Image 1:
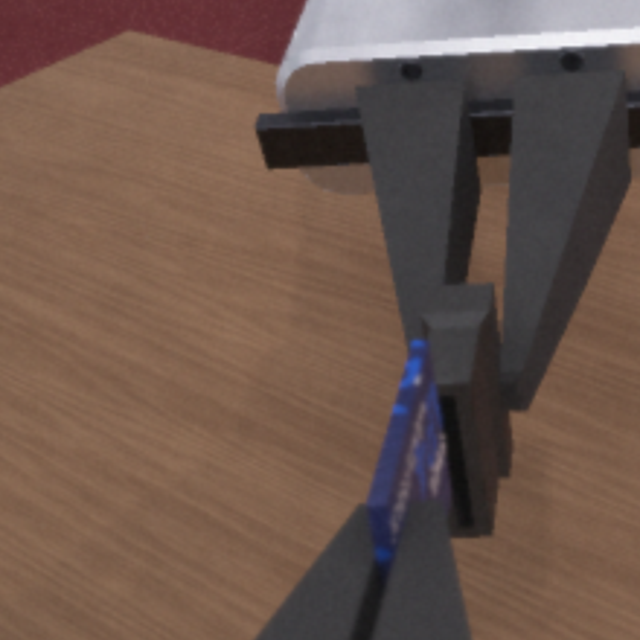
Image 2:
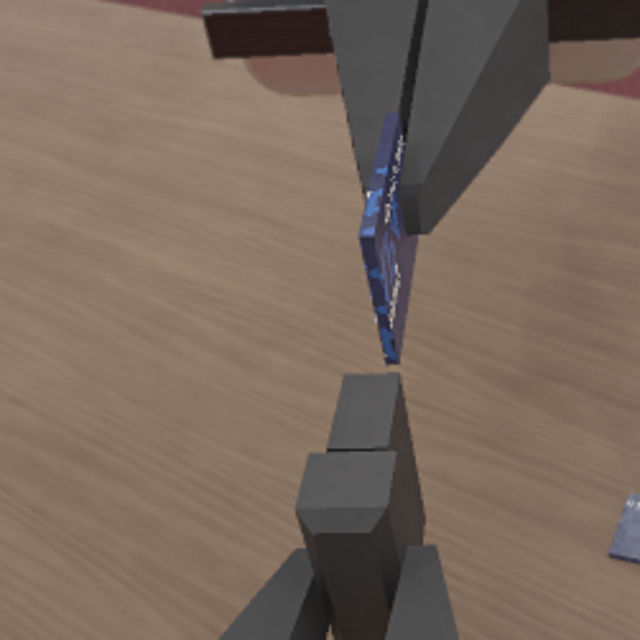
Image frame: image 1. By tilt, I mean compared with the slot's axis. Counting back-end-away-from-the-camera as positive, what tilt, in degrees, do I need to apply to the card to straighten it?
3 degrees
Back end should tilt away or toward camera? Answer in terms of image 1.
away
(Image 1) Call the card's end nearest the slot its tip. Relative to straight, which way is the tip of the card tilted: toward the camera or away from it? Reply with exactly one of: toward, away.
away
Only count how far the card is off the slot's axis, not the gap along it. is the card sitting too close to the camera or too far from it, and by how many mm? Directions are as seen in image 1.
too close to the camera, 16.2 mm
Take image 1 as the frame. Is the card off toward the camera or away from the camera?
toward the camera
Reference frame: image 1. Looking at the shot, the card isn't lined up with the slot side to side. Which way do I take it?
Right
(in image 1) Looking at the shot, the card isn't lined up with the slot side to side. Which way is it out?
Left
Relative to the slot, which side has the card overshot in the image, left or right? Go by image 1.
Left
